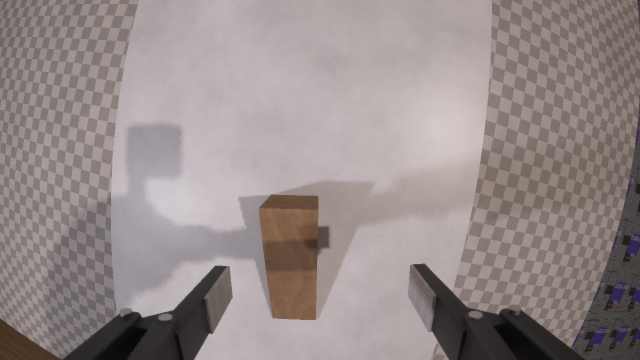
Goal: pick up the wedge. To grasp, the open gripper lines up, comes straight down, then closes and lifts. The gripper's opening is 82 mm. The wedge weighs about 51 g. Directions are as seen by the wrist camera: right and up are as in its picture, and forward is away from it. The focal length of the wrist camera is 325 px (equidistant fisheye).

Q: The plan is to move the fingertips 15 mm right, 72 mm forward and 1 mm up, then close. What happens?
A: A finger hits the wedge on the way in.

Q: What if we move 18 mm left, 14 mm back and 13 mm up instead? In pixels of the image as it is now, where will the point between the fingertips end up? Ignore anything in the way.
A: [275, 263]

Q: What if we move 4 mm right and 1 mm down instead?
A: [329, 286]
